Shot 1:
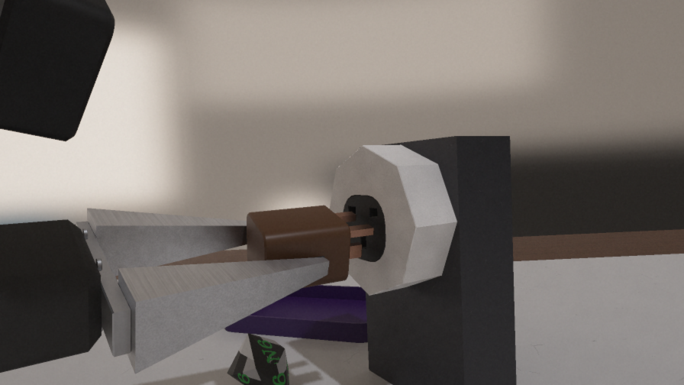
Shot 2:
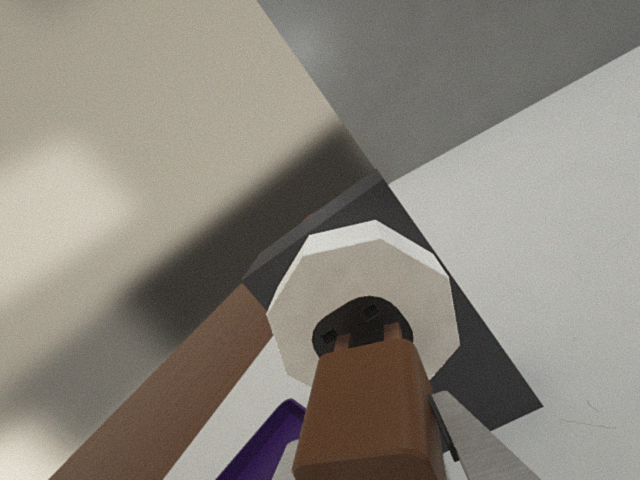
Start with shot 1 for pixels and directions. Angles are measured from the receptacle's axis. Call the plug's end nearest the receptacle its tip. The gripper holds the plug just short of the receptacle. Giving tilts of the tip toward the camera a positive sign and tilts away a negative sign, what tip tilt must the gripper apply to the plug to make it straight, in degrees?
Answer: -8°
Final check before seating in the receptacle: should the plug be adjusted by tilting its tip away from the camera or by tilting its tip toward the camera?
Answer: It should be adjusted by tilting its tip 8° away from the camera.
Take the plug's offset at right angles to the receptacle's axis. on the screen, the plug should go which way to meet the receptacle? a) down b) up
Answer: b
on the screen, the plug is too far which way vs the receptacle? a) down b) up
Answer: a
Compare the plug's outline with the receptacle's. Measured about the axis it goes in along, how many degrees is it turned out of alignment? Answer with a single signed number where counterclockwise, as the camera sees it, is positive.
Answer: -15 degrees
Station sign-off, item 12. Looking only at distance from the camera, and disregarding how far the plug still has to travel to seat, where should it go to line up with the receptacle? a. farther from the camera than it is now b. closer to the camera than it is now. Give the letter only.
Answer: a
